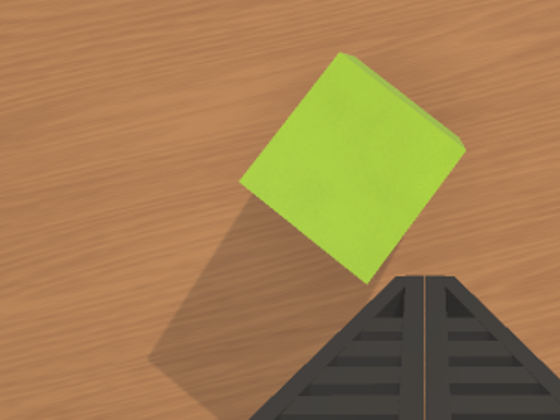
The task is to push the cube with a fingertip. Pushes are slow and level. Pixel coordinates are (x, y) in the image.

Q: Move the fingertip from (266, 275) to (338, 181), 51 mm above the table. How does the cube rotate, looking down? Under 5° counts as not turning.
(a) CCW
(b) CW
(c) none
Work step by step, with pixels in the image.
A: In the image, it goes mostly up.
The center of mass is at (359, 157). Projected to the push's height, it's at (354, 164).
The push's line passes through the center of mass.
Pushing up, through the center of mass, slides it with almost no turn.
Answer: c
